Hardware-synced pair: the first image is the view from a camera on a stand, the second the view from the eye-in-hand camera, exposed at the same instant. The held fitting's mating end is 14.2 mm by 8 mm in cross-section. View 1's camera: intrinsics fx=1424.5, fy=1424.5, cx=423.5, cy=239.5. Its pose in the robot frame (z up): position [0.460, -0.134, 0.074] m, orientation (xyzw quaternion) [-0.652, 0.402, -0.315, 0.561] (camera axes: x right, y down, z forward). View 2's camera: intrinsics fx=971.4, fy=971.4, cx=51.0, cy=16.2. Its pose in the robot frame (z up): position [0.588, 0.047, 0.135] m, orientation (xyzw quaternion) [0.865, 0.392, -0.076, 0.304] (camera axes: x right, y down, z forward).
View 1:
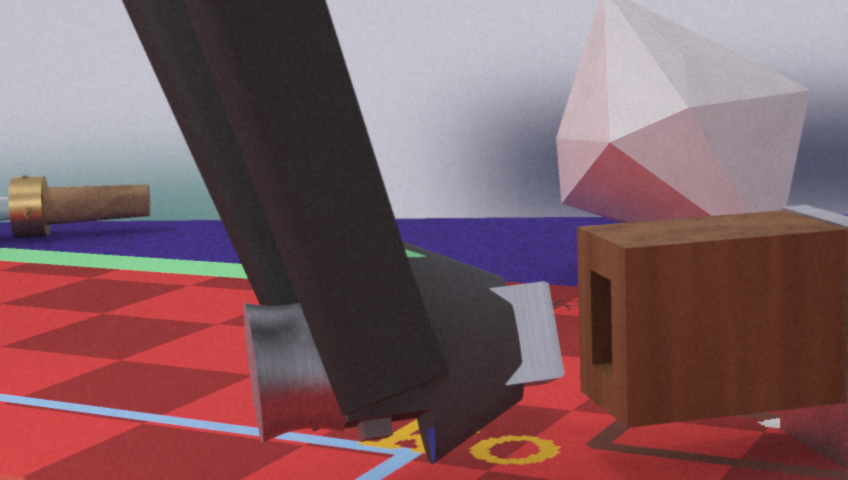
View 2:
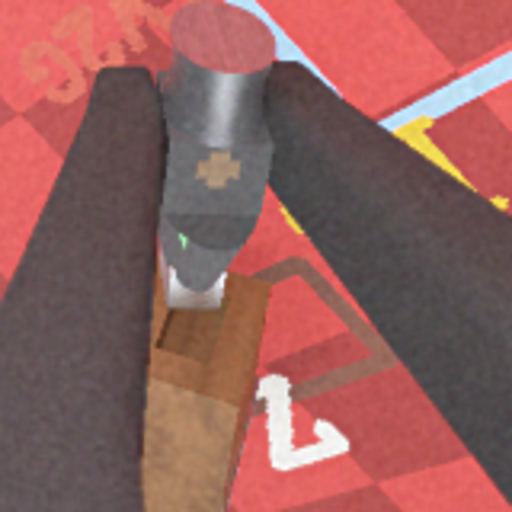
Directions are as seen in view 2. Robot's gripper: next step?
Tilt the held fitting's rear end 2° toward the camera, pivoting on its tip. Turn it 22° clockwise, as seen from its rear end. Shift the held fitting 1.9 mm right. Then slide it straight in.
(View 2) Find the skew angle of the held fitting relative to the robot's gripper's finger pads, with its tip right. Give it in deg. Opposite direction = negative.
-4
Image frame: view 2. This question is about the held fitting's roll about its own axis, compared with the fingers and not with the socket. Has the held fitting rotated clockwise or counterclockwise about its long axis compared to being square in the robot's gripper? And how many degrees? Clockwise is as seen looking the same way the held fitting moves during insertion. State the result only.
0°
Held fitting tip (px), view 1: (549, 332)
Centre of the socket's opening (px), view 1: (601, 323)
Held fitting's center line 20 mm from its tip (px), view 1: (418, 350)
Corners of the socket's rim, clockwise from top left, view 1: (590, 269), (610, 280), (612, 379), (592, 364)
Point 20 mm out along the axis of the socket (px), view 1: (473, 336)
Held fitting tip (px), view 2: (186, 277)
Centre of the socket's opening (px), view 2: (193, 321)
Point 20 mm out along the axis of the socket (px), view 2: (205, 228)
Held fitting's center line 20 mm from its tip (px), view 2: (201, 176)
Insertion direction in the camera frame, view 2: [-0.02, 0.86, 0.51]
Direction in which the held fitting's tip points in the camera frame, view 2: [-0.04, 0.88, 0.48]
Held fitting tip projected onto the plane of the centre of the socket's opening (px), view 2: (181, 317)
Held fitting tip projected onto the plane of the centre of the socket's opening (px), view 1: (606, 327)
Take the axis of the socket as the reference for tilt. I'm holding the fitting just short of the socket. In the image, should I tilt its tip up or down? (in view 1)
Down
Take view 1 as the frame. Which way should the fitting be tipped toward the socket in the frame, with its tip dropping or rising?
dropping
